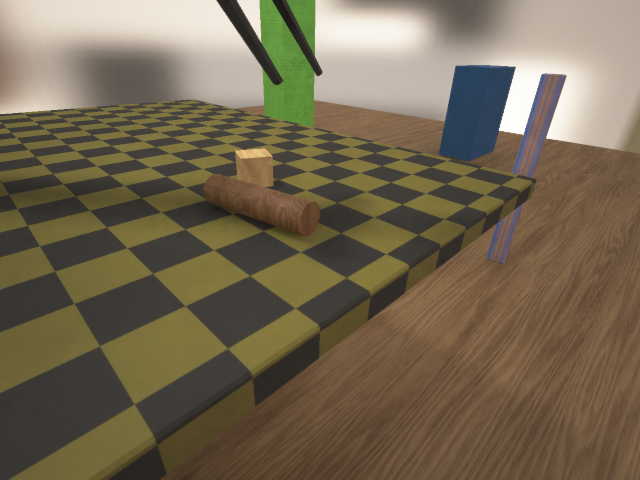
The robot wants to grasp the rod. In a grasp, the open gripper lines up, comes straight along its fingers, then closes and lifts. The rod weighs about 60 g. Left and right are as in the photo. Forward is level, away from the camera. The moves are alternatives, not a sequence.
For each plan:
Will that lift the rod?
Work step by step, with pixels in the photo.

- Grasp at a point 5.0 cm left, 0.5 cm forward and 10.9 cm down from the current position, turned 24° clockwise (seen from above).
Open fingertips: (209, 211) and (285, 185)
Their height above the table: 1.9 cm
Way in: clear.
The fingers overlap it by 1.7 cm from their tips.
Width at the pads: 3.1 cm
Once gripped, the pads press on it about 10° from head-on.
Weight: about 60 g
Center of mass: (258, 202)
The pads can hold that.
Answer: Yes.

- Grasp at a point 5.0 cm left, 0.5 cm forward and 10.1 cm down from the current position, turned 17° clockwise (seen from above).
Open fingertips: (213, 205) and (281, 177)
Their height above the table: 2.7 cm
Way in: clear.
The fingers overlap it by 0.7 cm from their tips.
They meet a corner or a slope.
That's too steep for friction to hold.
Answer: No.
